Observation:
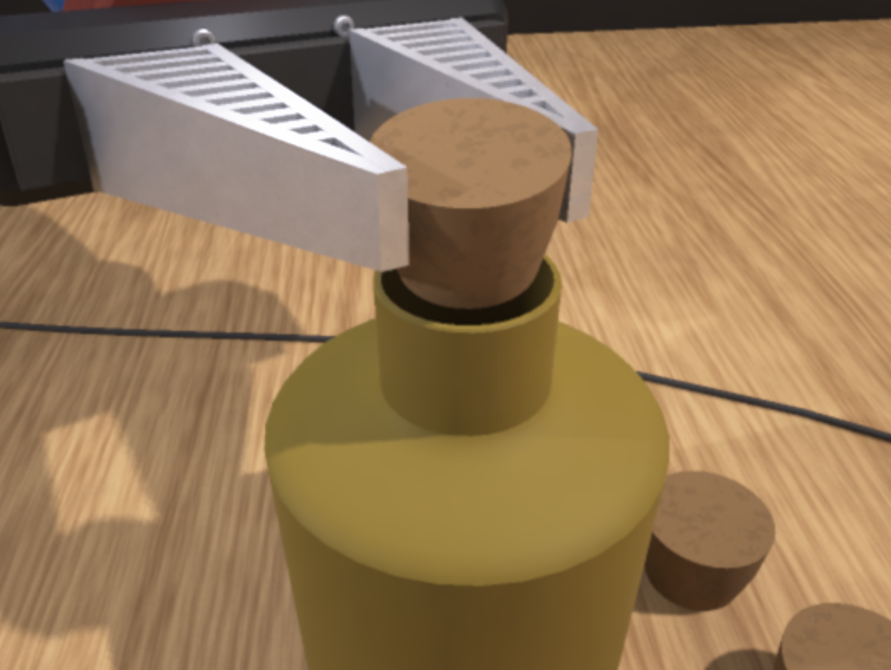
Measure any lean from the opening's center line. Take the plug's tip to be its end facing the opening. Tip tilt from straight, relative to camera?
8.3° away from the camera.
